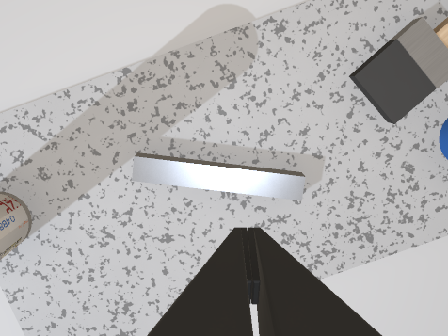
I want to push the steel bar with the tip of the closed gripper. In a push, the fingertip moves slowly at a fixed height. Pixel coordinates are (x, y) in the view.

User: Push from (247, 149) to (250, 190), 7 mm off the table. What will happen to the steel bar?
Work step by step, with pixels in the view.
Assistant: In the view, it goes mostly down.
The center of mass is at (219, 176).
The push's line passes right of the center of mass.
Pushing down, right of the center of mass, turns it clockwise.
Answer: It slides, and turns clockwise by about 25° (seen from above).
